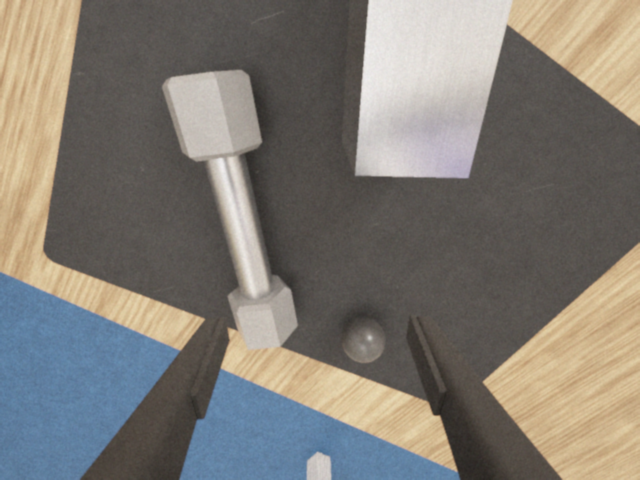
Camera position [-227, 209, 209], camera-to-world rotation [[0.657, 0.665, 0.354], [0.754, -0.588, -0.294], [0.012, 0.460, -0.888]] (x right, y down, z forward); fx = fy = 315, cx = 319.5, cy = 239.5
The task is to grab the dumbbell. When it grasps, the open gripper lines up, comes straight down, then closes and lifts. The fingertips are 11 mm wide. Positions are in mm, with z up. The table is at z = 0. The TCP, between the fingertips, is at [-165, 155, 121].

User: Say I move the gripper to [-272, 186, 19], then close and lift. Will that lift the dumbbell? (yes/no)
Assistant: no

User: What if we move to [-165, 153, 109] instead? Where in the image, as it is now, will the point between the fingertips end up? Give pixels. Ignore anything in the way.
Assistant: [312, 309]

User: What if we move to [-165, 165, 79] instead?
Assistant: [332, 254]

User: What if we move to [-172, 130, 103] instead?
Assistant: [263, 317]

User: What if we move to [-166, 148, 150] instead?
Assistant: [296, 407]

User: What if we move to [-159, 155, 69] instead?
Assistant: [324, 263]

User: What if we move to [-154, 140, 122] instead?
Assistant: [306, 363]

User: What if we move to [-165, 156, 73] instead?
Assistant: [318, 259]

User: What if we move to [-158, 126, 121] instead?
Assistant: [274, 373]
